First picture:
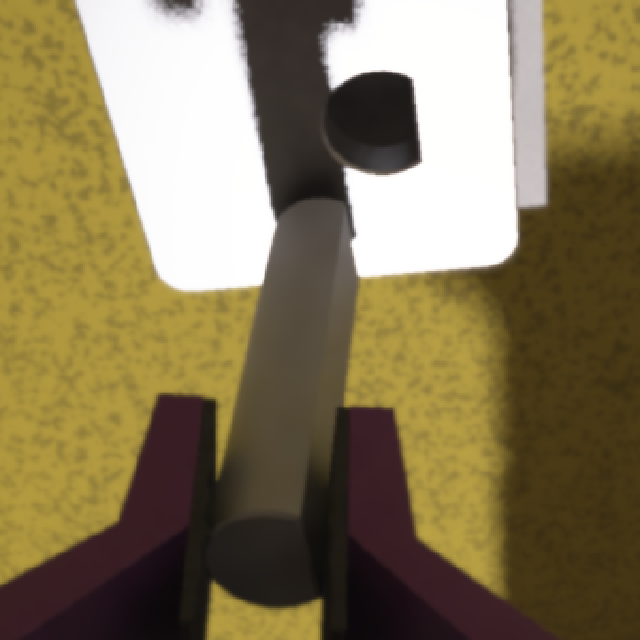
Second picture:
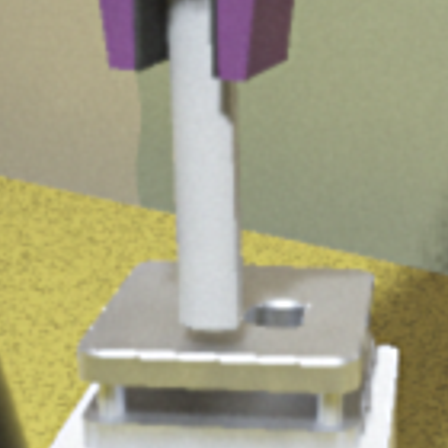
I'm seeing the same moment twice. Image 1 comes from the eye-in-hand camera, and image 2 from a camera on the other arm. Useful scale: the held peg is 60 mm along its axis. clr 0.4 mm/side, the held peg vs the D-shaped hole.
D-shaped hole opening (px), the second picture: (280, 314)
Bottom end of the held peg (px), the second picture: (218, 322)
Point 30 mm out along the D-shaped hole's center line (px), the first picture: (379, 276)
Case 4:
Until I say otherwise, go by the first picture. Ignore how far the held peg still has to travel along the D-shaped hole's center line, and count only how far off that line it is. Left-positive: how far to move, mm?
-7.0 mm
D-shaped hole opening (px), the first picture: (381, 124)
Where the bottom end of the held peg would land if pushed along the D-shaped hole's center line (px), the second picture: (219, 339)
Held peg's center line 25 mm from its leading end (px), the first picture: (305, 353)
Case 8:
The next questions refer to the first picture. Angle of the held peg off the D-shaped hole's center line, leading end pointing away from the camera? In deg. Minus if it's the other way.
6
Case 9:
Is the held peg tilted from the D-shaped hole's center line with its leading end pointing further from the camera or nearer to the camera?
Further
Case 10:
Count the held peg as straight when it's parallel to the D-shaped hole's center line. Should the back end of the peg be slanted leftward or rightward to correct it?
It should be slanted rightward.
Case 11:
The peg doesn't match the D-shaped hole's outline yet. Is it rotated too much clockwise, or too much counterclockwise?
It's rotated too much counterclockwise.
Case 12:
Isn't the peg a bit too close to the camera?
No
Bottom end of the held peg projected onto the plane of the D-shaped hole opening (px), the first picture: (324, 227)
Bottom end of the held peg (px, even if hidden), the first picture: (323, 242)
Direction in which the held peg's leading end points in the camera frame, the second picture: [-0.01, 0.97, 0.24]
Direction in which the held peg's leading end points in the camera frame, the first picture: [0.05, -0.67, 0.74]
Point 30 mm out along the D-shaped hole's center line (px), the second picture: (280, 161)
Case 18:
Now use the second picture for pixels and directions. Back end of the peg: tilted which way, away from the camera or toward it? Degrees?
Away from the camera, 7°
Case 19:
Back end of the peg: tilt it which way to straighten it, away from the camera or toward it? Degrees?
Toward the camera, 7°
